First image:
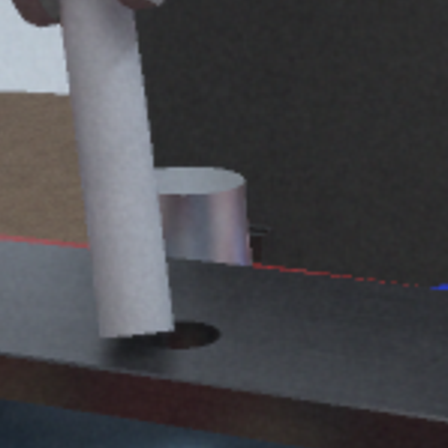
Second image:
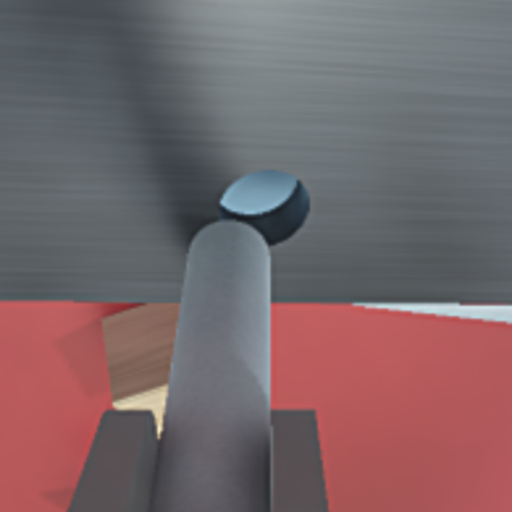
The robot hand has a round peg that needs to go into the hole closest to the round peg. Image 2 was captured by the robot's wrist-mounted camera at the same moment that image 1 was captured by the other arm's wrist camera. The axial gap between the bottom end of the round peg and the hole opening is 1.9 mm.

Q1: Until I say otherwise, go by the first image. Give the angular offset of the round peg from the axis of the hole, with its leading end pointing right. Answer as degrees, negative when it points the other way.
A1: 5
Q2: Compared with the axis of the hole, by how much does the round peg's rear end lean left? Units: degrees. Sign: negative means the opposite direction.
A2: 5
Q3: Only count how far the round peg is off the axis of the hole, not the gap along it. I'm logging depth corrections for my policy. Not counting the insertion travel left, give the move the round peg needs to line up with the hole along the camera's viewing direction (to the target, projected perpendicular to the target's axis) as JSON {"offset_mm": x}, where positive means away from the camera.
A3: {"offset_mm": 4}
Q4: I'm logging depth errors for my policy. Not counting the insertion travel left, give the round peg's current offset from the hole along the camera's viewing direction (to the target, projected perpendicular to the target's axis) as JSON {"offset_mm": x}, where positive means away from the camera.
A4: {"offset_mm": -4}
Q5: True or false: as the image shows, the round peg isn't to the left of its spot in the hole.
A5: False
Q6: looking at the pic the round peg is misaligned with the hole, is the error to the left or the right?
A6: to the left
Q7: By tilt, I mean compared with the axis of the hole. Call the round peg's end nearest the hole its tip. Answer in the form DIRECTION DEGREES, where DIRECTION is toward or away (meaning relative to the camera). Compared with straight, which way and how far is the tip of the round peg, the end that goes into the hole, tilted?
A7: toward 19
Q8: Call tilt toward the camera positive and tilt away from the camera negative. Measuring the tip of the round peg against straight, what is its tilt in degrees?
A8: +19°
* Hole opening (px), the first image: (180, 334)
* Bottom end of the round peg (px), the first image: (137, 333)
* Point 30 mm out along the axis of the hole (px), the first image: (175, 130)
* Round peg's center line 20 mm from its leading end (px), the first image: (120, 192)
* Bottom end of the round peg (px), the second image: (229, 260)
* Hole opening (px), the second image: (264, 209)
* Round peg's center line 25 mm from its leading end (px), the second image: (222, 348)
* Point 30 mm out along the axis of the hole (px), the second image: (313, 377)
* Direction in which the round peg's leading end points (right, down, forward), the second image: [0.00, -0.57, 0.82]
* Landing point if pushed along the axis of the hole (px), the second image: (226, 250)
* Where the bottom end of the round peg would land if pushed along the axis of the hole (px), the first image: (137, 346)
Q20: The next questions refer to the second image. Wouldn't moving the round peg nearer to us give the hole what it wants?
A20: Yes
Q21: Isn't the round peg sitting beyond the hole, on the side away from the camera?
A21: Yes
